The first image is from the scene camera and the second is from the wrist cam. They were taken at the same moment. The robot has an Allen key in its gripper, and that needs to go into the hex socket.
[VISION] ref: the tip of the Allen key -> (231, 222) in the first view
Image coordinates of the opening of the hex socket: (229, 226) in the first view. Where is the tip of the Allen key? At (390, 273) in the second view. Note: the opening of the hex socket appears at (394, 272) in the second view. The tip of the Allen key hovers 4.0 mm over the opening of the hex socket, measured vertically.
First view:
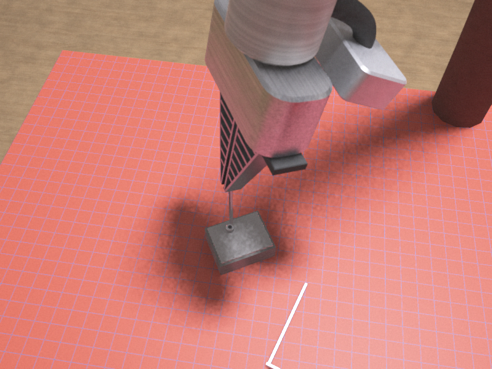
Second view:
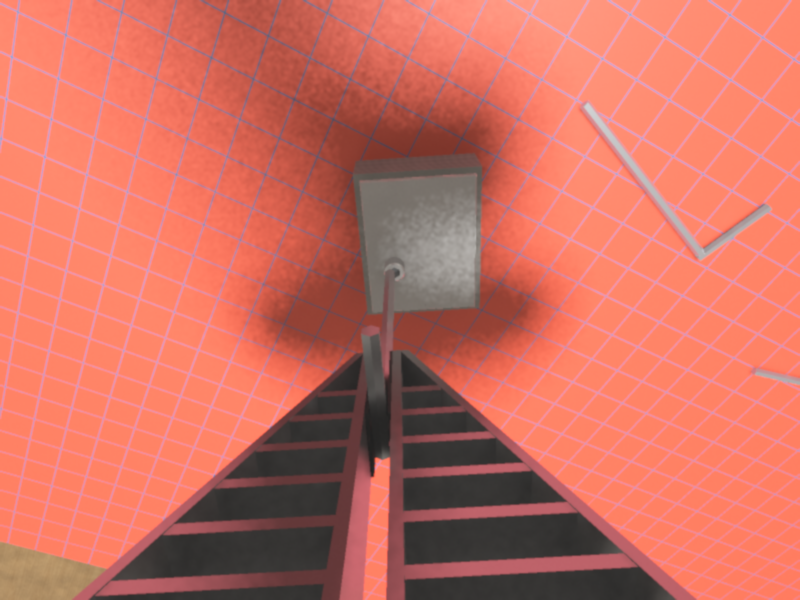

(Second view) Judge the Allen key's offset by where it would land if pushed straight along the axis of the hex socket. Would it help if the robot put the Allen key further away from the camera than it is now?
Yes
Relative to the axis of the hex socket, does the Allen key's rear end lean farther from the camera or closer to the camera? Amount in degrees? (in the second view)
0°
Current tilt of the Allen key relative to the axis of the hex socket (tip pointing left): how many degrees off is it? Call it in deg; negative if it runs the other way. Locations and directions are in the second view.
-1
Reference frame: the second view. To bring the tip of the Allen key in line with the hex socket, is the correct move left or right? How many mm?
Right, 1.5 mm
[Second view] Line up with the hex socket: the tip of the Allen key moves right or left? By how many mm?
Right, 1.5 mm
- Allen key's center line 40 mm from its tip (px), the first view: (230, 195)
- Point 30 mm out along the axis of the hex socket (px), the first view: (229, 208)
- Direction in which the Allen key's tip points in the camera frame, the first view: [-0.01, 0.59, 0.80]
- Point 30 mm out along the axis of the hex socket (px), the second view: (395, 321)
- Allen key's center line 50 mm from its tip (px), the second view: (385, 369)
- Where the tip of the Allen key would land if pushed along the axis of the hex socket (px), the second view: (390, 267)
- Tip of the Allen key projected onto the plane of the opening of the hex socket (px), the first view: (231, 224)
